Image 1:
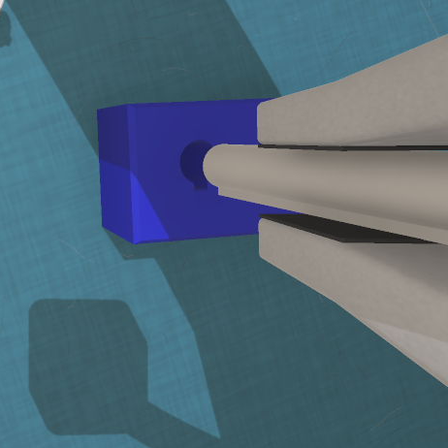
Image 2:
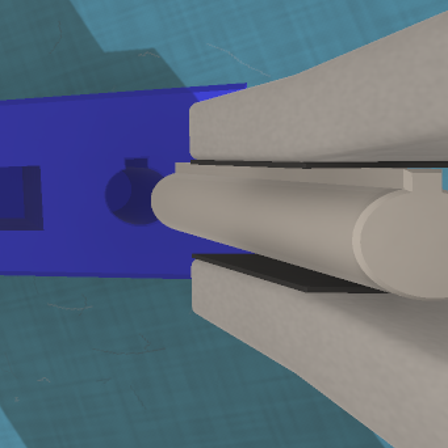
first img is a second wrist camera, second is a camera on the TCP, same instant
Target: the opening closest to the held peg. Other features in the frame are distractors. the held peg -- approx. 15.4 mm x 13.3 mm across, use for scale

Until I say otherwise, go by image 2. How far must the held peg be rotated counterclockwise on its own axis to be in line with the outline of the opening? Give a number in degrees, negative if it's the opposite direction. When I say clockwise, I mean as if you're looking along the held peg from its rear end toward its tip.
2

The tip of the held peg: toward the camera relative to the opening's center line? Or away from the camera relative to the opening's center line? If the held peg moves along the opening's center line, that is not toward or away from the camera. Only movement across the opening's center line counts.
away

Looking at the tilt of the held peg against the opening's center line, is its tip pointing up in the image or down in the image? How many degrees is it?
0 deg

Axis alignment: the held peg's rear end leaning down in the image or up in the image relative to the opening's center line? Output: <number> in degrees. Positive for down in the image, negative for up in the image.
0

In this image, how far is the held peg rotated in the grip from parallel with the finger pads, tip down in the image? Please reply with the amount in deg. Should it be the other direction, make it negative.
1

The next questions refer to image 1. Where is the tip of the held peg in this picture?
(221, 165)

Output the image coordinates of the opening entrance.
(200, 162)

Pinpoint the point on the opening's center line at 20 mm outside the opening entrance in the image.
(255, 167)

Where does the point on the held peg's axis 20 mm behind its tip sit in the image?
(290, 173)

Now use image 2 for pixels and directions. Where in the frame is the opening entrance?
(139, 196)

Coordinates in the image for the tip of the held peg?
(184, 201)

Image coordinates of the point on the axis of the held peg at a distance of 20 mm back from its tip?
(247, 212)

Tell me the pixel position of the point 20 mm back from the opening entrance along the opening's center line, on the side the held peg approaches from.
(184, 205)

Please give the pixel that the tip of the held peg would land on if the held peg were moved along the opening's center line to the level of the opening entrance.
(155, 196)

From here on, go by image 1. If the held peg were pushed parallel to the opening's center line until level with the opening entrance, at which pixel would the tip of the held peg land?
(191, 162)
